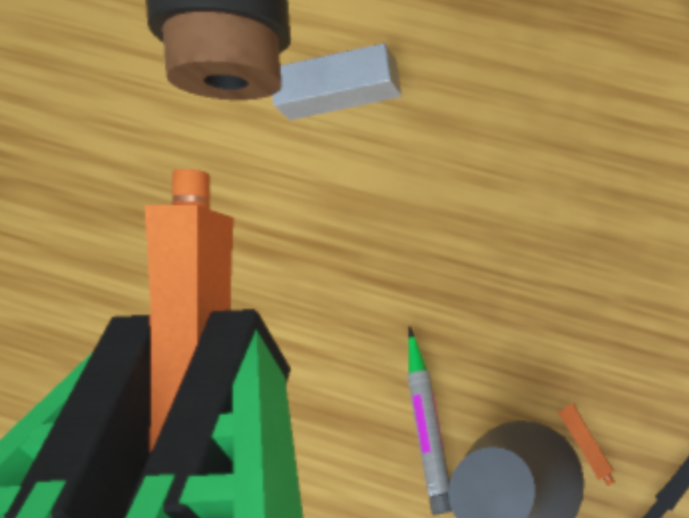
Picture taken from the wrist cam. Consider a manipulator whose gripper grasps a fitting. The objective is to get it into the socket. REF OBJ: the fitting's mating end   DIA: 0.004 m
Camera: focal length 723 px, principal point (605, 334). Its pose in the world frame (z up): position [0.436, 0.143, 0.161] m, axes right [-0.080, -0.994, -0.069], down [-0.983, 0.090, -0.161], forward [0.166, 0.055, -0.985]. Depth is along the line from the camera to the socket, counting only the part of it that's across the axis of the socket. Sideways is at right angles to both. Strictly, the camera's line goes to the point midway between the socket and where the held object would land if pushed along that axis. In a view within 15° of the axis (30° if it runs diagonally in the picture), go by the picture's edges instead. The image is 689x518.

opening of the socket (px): (226, 82)
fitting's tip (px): (191, 172)
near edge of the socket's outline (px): (226, 75)
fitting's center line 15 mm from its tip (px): (192, 297)
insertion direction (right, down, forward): [-0.09, -1.00, 0.02]
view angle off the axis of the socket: 69°
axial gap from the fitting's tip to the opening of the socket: 11.2 mm
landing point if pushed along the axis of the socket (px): (184, 81)
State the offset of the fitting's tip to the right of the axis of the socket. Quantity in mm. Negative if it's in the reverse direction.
-4.5
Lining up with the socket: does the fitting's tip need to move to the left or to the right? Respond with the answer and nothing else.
right
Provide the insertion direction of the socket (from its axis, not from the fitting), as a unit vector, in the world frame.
[0.99, 0.00, 0.15]
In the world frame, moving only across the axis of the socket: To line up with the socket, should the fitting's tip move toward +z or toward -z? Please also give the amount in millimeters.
-z, 1.5 mm
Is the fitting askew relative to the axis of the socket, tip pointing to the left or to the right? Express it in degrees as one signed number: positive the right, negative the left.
4
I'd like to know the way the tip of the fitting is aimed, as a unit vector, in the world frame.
[0.99, -0.08, 0.15]
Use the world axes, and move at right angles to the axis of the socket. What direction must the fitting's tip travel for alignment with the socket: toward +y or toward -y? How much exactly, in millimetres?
-y, 4.3 mm
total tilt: 4°
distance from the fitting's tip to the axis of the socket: 4.6 mm
